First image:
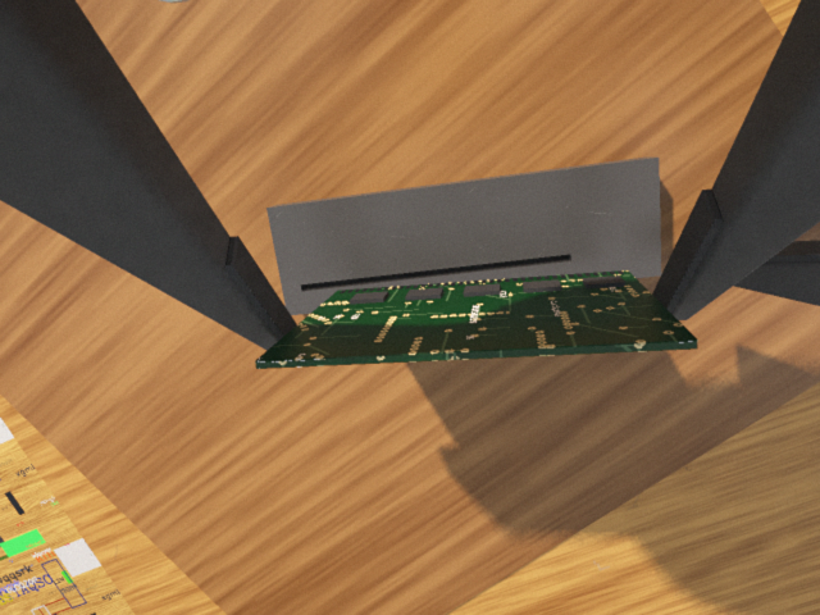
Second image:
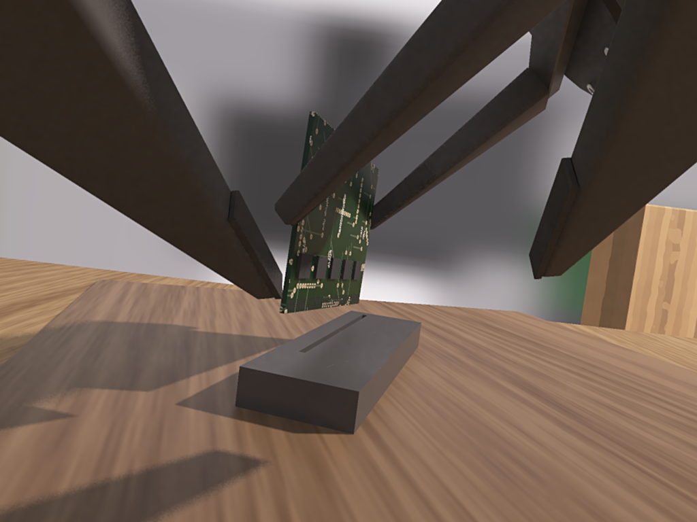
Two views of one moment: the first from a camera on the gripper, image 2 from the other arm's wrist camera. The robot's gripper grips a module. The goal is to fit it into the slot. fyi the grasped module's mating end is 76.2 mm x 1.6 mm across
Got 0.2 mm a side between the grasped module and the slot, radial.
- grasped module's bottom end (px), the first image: (476, 283)
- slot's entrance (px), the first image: (432, 273)
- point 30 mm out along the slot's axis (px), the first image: (427, 299)
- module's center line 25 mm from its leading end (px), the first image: (471, 308)
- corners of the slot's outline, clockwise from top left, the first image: (304, 284), (566, 254), (566, 261), (306, 291)
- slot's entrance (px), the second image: (339, 330)
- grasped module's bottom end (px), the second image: (327, 307)
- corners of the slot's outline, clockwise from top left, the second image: (300, 350), (362, 315), (366, 315), (306, 351)
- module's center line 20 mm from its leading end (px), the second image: (335, 249)
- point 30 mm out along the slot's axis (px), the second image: (349, 248)
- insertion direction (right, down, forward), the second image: [-0.12, 0.99, 0.08]
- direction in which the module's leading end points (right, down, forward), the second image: [-0.15, 0.99, 0.00]
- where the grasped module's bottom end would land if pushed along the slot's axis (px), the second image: (323, 334)
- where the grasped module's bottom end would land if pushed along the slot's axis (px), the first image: (475, 275)

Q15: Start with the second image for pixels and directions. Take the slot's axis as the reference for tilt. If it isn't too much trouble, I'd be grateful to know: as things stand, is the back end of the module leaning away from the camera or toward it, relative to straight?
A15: Away

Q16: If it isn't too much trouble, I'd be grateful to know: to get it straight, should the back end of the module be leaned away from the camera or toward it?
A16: Toward

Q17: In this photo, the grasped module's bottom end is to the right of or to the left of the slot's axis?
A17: left

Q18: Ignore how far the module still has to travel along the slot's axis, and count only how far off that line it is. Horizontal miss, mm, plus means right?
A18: -5.3 mm

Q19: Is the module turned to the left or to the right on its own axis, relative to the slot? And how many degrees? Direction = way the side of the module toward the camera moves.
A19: 1° left

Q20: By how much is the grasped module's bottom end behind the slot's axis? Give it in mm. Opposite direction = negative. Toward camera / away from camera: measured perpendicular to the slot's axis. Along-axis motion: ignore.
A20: -10.7

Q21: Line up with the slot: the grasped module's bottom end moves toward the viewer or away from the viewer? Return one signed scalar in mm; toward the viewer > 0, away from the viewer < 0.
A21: -10.7

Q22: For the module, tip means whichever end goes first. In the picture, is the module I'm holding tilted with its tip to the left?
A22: Yes
